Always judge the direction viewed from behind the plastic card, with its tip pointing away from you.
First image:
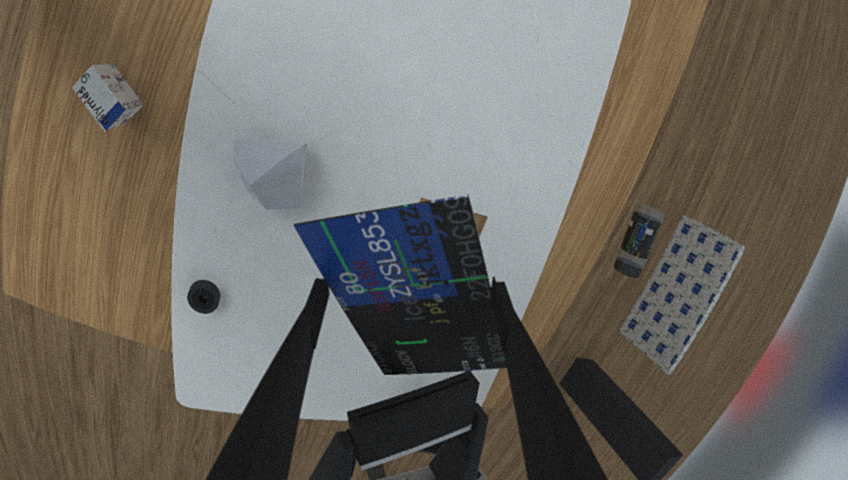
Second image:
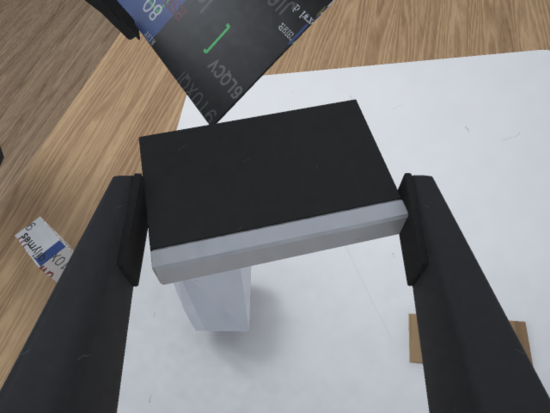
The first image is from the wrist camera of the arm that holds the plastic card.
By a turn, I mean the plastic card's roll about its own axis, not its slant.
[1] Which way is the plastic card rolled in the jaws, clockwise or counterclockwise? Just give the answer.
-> Clockwise

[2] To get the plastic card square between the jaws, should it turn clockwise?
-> No
